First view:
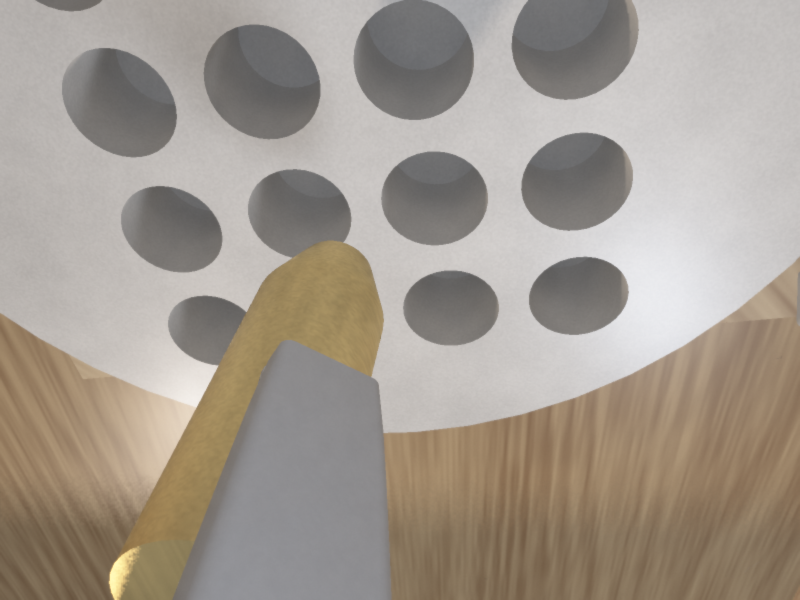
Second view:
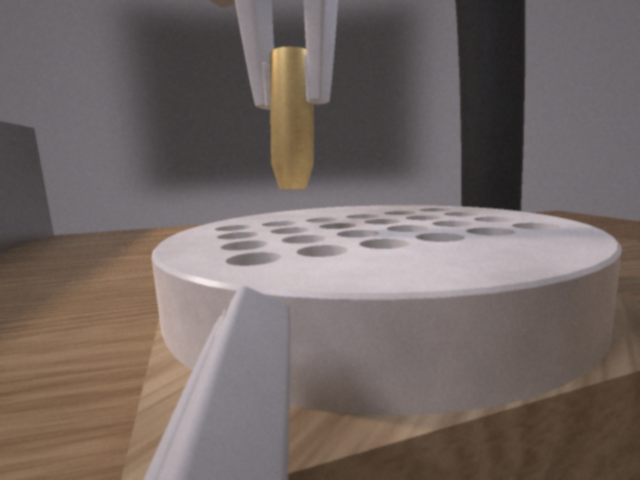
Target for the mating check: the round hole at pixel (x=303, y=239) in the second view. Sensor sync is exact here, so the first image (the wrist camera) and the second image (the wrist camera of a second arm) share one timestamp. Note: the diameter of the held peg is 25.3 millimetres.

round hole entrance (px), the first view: (434,200)
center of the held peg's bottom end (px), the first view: (335,273)
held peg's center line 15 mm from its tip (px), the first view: (319,314)
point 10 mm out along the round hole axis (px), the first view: (433,222)
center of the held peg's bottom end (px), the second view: (292,189)
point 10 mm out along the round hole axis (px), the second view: (302,221)
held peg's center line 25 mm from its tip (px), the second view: (292,146)
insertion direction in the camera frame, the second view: [0.04, 0.98, 0.19]
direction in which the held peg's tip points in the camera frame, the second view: [0.00, 0.99, 0.11]
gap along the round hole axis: 27.3 mm
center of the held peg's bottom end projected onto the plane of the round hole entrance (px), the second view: (295,233)
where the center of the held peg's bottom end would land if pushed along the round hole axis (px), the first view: (349,208)

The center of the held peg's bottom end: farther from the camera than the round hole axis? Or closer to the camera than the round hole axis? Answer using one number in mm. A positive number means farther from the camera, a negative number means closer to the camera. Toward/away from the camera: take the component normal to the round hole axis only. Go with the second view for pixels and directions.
20.2

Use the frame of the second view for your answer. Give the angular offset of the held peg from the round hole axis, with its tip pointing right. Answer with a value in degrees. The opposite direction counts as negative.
-3

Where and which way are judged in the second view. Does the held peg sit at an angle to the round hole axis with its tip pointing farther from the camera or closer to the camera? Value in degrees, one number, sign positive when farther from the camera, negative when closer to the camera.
-4

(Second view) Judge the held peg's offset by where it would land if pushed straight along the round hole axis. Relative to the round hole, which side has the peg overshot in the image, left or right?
Left

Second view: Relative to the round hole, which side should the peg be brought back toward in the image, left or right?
Right

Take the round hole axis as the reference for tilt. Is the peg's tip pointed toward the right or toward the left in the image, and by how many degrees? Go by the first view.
Toward the right, 4°
